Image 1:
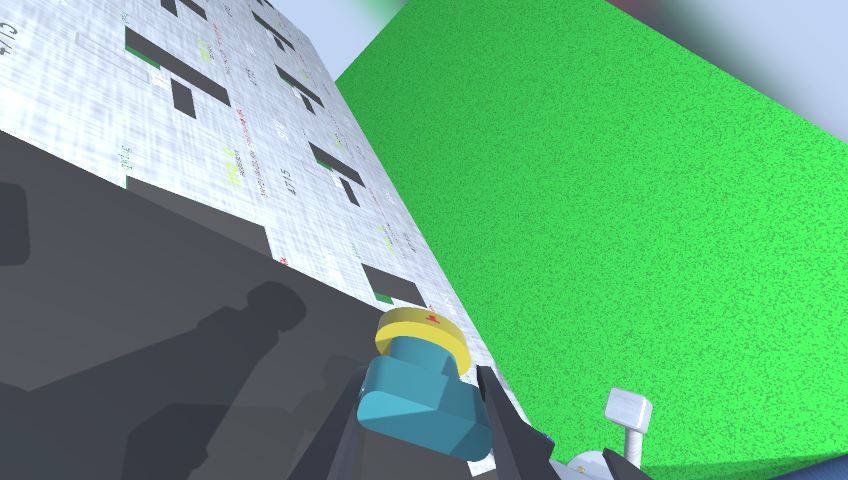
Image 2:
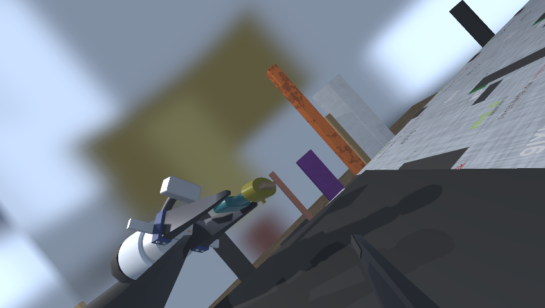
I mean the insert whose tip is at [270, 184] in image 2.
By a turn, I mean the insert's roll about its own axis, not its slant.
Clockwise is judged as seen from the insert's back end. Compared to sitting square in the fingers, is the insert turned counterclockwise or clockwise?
Clockwise

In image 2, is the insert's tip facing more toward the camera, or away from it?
Toward
